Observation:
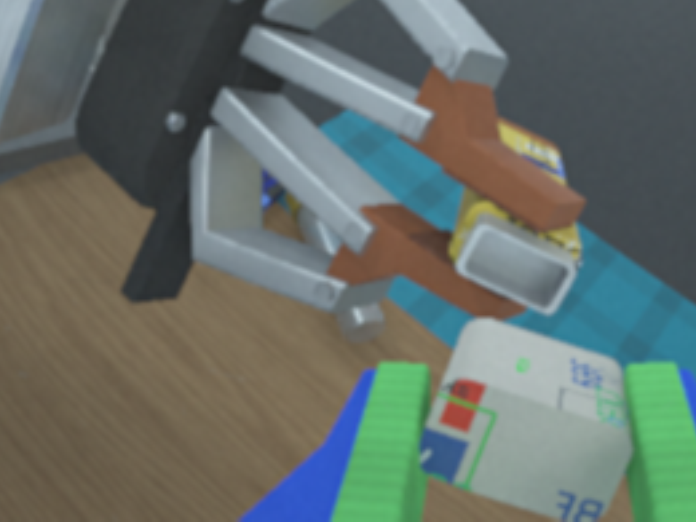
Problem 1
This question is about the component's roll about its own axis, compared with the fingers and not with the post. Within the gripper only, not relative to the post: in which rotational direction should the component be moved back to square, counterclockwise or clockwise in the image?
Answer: Counterclockwise
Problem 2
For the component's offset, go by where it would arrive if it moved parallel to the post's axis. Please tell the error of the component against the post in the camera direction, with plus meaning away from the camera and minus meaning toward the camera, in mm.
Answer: +4.3 mm
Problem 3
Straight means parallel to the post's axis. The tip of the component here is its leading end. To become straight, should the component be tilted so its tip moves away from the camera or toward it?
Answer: It should be tilted so its tip moves toward the camera.
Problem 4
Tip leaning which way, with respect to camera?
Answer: Away from the camera.
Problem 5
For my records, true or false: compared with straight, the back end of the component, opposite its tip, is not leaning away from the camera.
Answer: True
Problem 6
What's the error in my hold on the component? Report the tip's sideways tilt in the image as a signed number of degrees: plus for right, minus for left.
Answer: 3°
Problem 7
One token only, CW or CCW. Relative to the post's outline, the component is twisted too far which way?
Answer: CCW
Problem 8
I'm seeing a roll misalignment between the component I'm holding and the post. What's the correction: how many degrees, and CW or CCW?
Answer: 8° CW
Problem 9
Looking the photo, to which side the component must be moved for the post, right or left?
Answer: Left
